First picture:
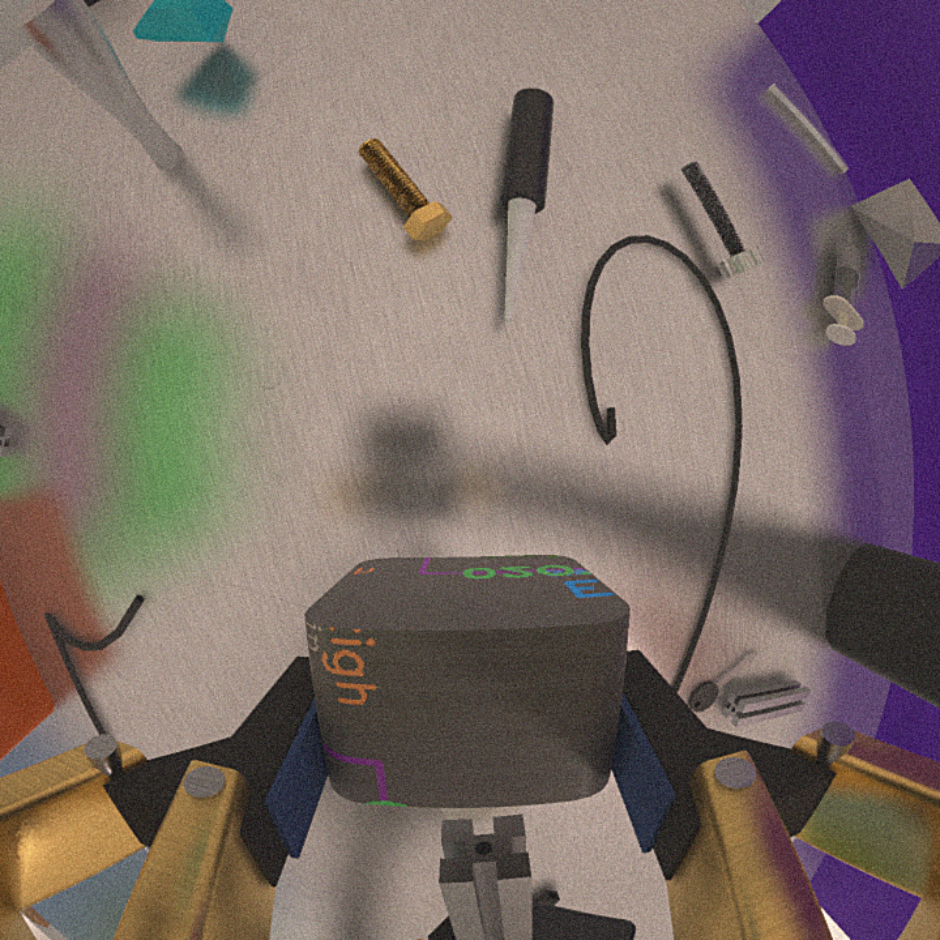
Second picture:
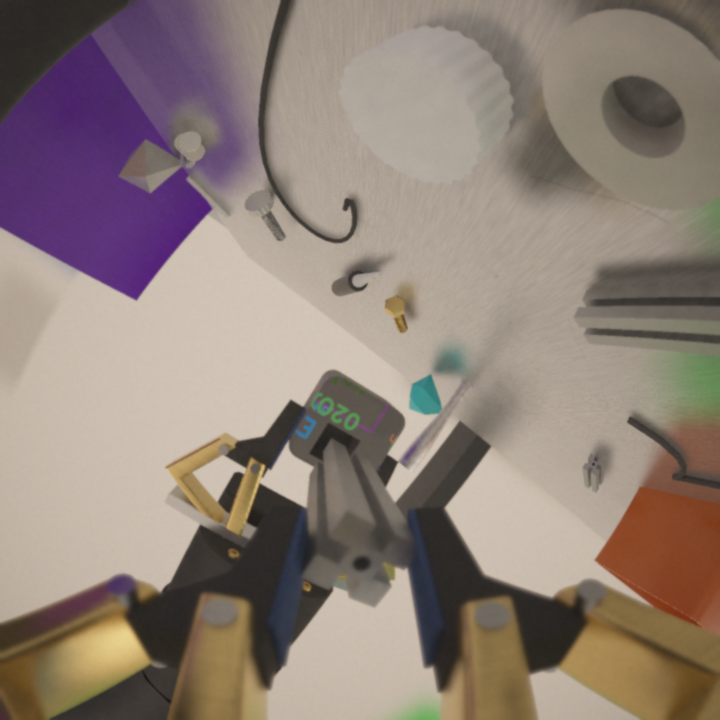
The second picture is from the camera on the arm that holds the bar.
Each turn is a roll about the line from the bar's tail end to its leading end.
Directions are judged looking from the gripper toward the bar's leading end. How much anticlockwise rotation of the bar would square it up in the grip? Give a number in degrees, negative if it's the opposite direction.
31
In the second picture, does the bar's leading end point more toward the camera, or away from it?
Away
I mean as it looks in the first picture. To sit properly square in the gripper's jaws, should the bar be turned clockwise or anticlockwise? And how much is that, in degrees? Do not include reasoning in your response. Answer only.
31 degrees clockwise
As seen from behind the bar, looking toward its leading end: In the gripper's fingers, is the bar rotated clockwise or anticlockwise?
Clockwise
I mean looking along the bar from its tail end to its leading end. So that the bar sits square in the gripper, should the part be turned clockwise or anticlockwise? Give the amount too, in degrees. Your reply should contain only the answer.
31 degrees anticlockwise
